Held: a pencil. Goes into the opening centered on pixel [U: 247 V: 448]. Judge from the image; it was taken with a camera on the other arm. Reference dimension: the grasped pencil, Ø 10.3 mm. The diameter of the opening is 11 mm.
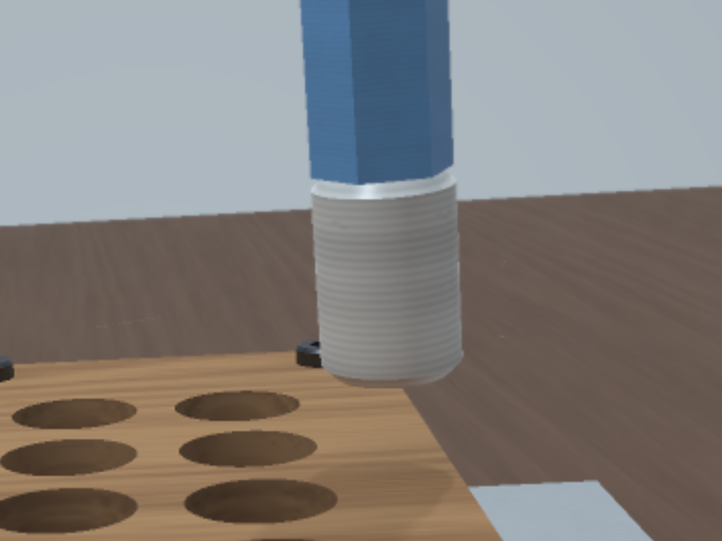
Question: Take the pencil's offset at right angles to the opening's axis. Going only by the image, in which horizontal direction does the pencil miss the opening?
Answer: Rightward

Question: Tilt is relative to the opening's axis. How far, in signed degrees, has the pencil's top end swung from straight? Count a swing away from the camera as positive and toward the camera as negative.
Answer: -3°

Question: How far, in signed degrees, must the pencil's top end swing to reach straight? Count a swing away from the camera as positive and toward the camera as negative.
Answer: +3°

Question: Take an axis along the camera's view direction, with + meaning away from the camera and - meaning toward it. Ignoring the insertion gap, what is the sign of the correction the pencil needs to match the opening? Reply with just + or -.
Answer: +

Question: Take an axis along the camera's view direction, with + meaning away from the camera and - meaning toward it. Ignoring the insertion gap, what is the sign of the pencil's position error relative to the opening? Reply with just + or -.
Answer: -

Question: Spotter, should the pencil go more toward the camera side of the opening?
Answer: No

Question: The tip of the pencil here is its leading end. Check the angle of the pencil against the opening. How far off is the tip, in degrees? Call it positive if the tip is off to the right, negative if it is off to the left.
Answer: +2°

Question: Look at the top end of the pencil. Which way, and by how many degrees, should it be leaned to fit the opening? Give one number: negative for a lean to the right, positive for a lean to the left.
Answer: -2°

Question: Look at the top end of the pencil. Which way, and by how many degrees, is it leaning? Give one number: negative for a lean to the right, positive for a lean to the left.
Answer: +2°
